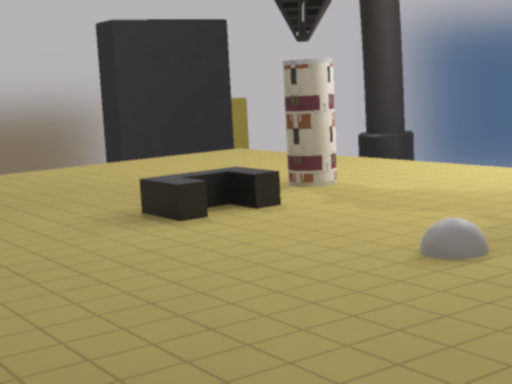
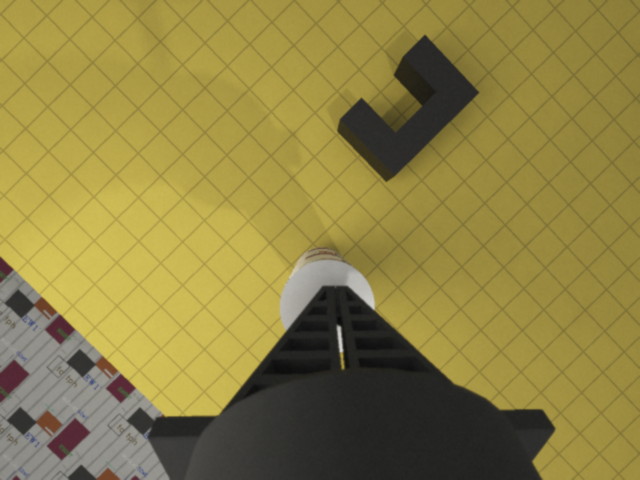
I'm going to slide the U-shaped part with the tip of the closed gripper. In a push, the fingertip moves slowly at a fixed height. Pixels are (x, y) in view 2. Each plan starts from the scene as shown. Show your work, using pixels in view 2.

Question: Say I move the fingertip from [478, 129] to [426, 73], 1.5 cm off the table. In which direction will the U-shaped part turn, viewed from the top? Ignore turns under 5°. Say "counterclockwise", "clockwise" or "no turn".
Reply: Center of mass: [408, 117]
Looking along the push, its line passes 4.1 cm right of the center of mass.
Pushing on the right turns it counterclockwise.
Answer: counterclockwise

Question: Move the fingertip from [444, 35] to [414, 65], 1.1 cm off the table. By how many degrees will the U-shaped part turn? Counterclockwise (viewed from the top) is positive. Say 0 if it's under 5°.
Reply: Center of mass: [408, 117]
Looking along the push, its line passes 3.2 cm right of the center of mass.
Pushing on the right turns it counterclockwise.
Answer: 18

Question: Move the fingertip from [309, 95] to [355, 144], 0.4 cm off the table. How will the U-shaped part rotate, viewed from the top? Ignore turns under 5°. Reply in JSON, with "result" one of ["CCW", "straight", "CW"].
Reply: Center of mass: [408, 117]
Looking along the push, its line passes 5.0 cm right of the center of mass.
Pushing on the right turns it counterclockwise.
Answer: {"result": "CCW"}
